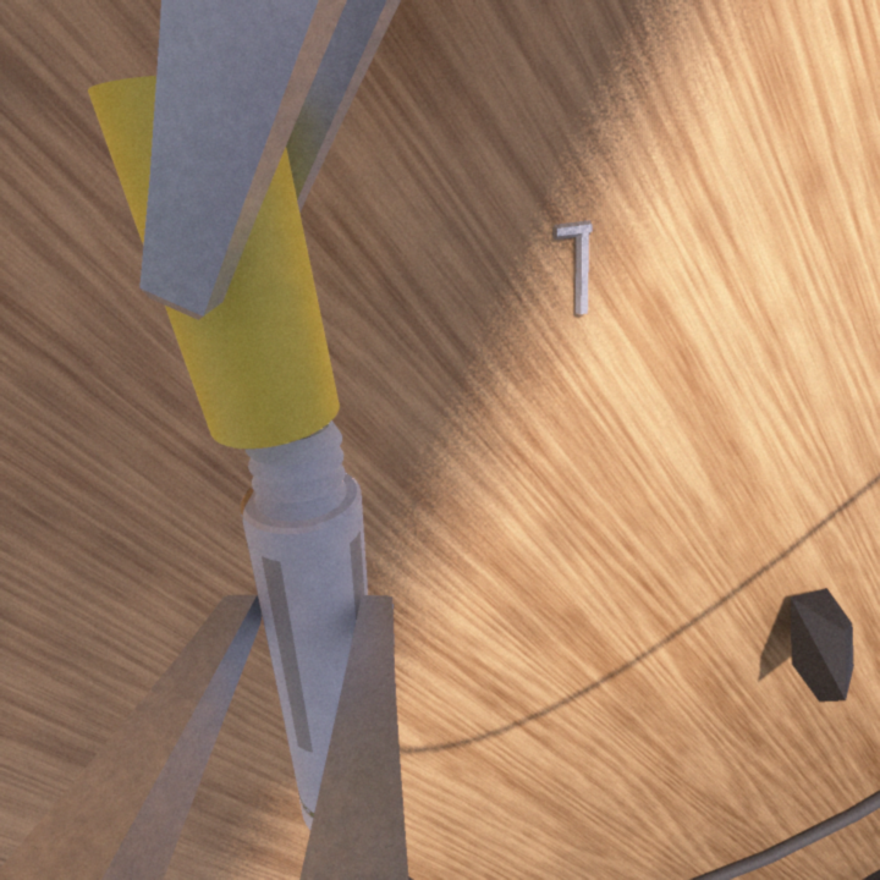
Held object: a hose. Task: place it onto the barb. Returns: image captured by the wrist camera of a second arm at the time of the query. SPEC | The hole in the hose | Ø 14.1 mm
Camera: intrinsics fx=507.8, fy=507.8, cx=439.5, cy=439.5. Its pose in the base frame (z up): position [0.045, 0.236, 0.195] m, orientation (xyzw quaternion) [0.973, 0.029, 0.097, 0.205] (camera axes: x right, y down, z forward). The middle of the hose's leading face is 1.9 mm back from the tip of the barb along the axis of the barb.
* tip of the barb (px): x=292, y=423
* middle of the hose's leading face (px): x=277, y=417
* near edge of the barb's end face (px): x=295, y=440
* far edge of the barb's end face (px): x=289, y=408
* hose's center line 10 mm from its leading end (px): x=257, y=348
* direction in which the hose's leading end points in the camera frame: [0.09, 0.86, 0.50]
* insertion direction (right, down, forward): [-0.02, 0.88, 0.48]
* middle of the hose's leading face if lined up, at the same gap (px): x=290, y=411
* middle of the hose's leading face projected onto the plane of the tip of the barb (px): x=278, y=429
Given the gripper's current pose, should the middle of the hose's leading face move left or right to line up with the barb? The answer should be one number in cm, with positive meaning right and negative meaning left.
0.2
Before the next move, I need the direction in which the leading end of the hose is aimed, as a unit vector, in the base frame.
[0.20, -0.98, -0.08]
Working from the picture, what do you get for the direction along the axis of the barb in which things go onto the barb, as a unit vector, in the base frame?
[0.09, -0.99, -0.08]
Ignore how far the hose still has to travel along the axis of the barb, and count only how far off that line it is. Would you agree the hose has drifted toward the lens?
Yes
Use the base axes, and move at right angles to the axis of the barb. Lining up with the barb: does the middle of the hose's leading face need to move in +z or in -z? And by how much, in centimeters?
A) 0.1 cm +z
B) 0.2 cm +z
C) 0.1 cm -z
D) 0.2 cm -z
D
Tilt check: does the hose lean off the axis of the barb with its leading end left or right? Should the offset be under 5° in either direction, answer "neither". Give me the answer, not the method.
right
